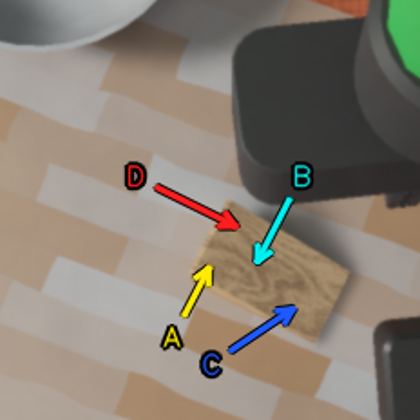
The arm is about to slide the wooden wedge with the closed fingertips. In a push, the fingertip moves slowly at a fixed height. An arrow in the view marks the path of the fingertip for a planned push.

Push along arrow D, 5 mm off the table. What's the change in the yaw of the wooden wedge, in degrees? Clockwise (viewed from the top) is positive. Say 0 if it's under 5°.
15
